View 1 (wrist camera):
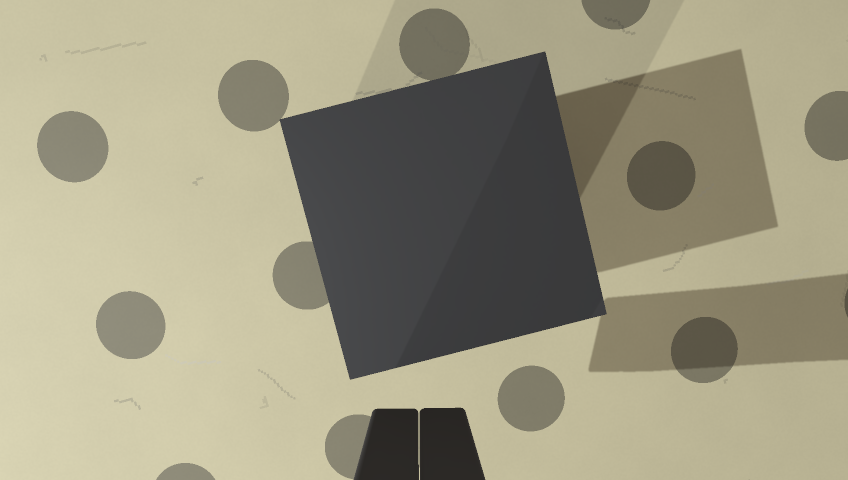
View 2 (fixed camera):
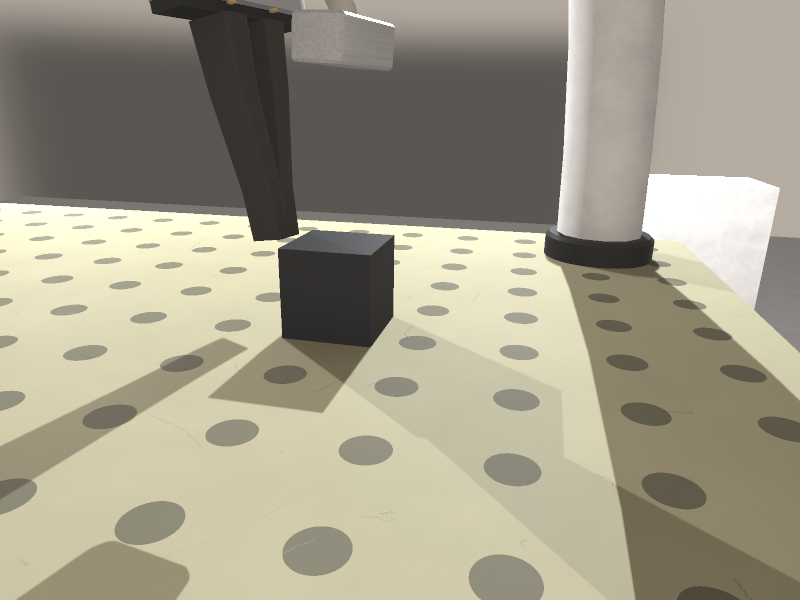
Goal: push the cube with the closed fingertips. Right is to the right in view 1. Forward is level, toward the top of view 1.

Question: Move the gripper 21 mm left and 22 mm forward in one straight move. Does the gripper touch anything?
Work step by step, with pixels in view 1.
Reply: Path of the gripper's tip: (419, 454) to (315, 347)
Height above the table: 46 mm to 47 mm
After 10 mm, a finger hits the cube at (351, 373).
Answer: Yes.

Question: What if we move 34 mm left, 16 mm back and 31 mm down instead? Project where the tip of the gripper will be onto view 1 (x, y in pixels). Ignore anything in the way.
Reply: (293, 455)

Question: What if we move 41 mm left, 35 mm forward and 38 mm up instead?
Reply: (68, 331)
